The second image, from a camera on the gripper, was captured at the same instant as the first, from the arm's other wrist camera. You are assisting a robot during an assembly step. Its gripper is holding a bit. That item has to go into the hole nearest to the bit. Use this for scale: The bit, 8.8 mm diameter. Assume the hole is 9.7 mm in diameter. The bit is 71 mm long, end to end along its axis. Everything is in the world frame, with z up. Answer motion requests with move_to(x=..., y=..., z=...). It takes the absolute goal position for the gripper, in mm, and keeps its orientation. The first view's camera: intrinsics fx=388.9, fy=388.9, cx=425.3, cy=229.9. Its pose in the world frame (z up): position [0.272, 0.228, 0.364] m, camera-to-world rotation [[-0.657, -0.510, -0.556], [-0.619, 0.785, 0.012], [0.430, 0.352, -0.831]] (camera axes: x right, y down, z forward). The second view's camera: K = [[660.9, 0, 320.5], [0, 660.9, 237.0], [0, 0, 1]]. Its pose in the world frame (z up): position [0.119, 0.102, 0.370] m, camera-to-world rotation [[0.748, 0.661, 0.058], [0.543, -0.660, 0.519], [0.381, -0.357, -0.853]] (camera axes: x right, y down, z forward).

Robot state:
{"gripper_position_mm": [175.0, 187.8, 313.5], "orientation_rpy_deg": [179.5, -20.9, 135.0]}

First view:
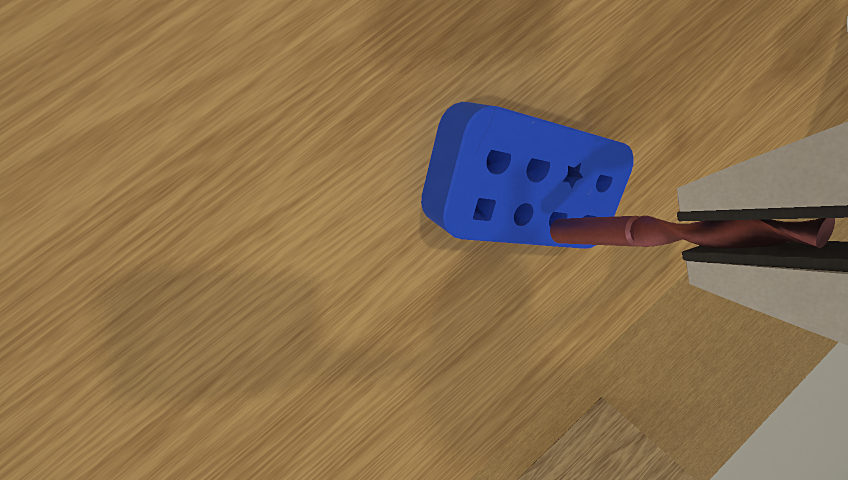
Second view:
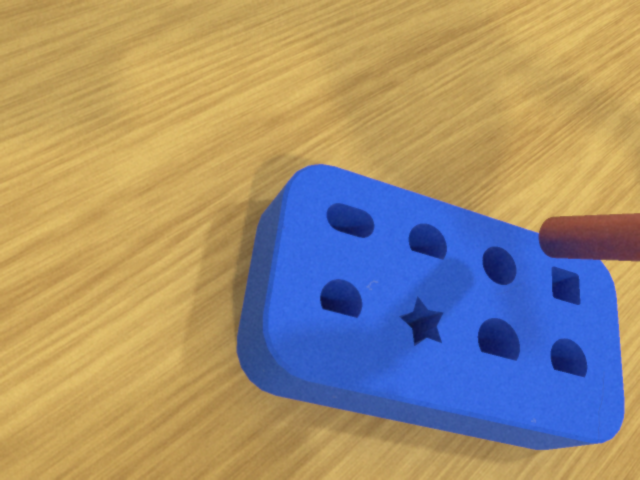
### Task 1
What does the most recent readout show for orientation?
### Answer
[179.5, -20.9, 135.0]
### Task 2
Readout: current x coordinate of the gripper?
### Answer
175.0
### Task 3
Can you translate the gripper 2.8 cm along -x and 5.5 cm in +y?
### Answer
move_to(x=147.0, y=242.8, z=313.5)
